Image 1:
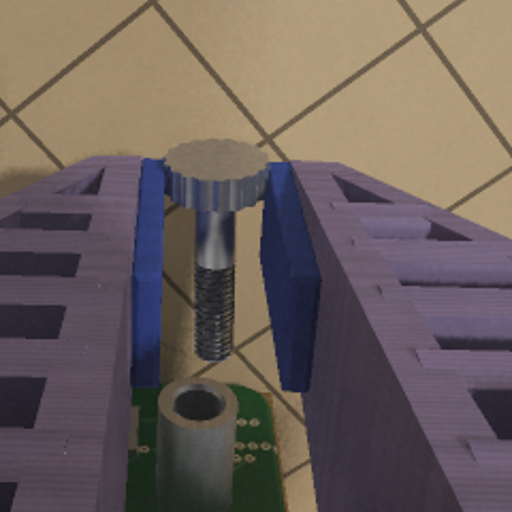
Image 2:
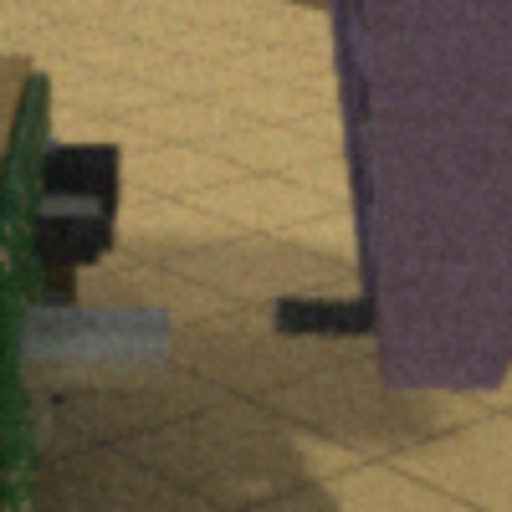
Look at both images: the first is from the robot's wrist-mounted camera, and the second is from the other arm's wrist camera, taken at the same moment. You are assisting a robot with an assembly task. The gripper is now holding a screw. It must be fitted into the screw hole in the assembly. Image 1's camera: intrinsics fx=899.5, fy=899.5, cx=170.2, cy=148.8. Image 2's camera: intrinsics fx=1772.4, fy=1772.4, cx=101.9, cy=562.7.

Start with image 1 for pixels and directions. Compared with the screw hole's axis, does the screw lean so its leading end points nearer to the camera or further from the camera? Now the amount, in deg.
0°

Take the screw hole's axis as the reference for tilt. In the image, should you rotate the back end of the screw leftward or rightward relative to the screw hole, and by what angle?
Rightward, 2°

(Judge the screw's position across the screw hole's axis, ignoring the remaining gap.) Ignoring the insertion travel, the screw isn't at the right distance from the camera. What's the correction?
Move it farther from the camera.
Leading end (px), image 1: (213, 351)
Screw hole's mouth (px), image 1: (197, 402)
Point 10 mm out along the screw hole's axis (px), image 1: (201, 324)
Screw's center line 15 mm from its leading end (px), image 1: (215, 218)
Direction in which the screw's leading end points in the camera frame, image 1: [0.01, 0.92, 0.40]
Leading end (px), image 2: (273, 316)
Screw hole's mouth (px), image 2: (166, 353)
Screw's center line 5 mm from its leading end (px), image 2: (325, 317)
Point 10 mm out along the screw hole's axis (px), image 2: (270, 356)
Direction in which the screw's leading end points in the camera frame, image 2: [-1.00, -0.01, -0.01]
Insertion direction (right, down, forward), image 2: [-1.00, -0.03, 0.02]
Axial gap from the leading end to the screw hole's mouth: 10.0 mm
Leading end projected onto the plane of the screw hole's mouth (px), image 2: (168, 313)
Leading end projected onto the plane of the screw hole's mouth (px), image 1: (209, 430)
